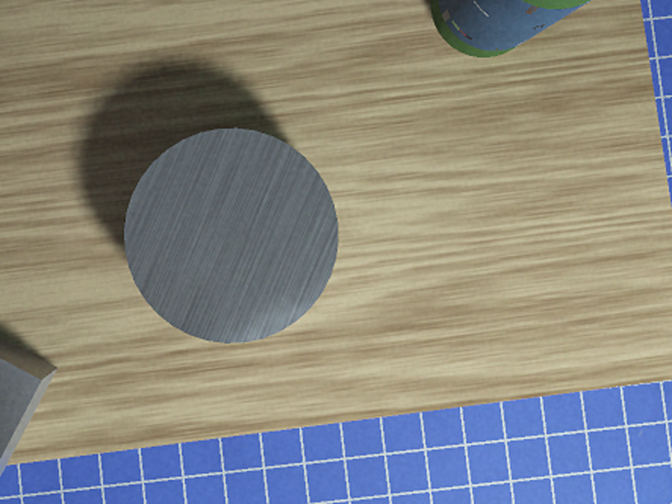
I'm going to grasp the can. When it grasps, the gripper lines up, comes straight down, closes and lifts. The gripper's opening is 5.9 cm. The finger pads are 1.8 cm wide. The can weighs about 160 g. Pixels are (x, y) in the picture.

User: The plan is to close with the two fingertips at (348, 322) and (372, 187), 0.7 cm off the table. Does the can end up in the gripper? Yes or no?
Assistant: No
